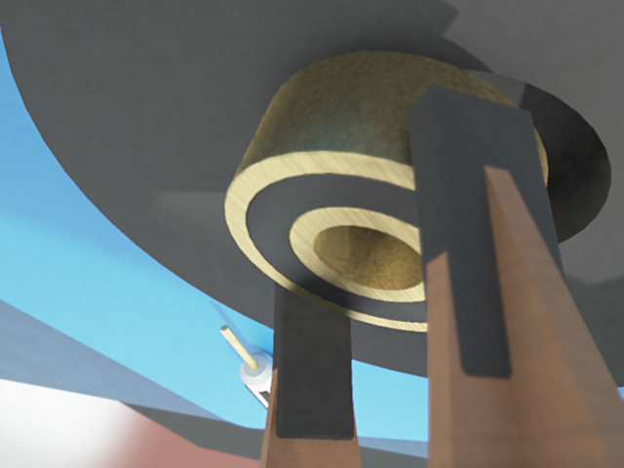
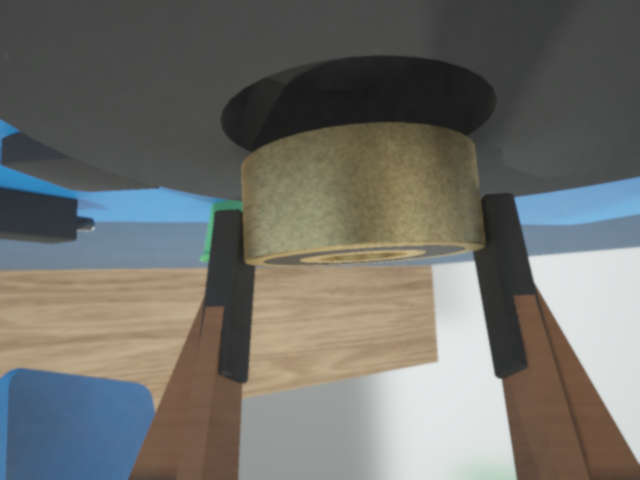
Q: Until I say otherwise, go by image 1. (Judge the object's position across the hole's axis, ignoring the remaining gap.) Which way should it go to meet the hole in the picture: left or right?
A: Right

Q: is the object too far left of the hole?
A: yes

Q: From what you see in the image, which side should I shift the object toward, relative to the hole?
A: The right

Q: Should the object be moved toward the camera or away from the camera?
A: away from the camera

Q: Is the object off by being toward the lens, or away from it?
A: Toward the lens, 5 mm.

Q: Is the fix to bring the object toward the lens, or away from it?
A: Away from the lens, 5 mm.
